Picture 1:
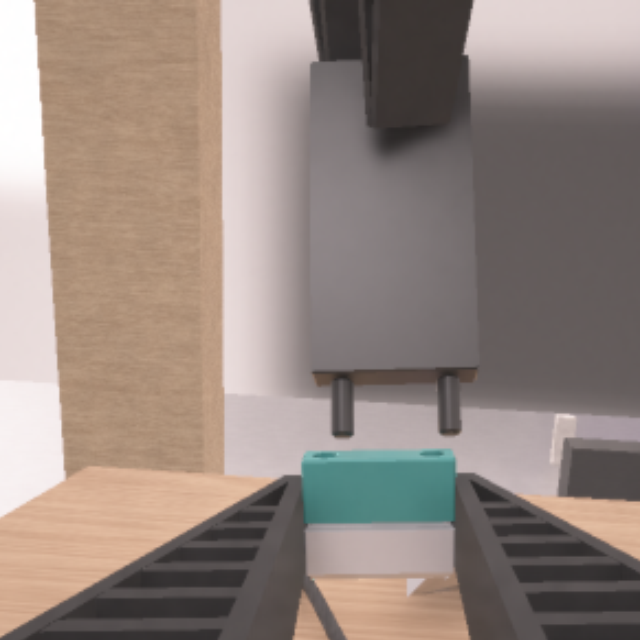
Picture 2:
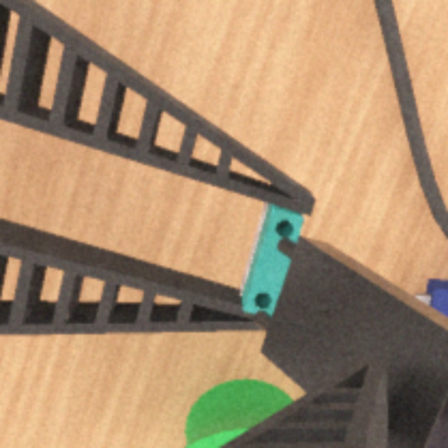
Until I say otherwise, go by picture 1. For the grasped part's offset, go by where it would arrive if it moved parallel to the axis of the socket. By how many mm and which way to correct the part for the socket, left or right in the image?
3.4 mm left

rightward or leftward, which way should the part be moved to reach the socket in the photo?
leftward

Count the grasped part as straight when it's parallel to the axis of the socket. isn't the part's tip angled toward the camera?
yes
